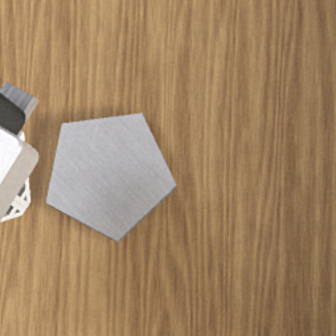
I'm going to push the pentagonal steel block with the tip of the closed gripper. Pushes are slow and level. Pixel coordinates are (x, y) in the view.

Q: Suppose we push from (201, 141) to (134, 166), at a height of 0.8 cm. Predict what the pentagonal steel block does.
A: It slides along with almost no turn.
